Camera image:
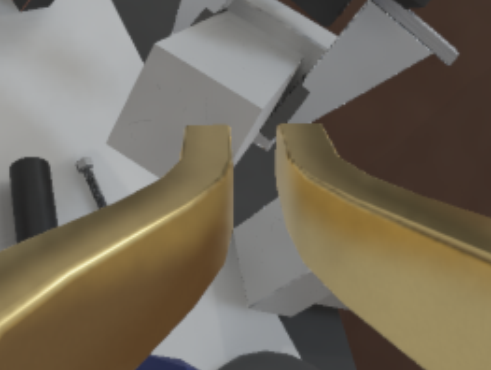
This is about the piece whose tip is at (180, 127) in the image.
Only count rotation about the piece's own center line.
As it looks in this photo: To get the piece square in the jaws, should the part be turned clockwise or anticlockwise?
Clockwise
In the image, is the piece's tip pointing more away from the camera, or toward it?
Toward
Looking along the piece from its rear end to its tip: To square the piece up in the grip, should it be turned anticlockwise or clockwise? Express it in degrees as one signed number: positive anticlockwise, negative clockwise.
9
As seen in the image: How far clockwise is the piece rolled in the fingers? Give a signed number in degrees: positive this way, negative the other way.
-9
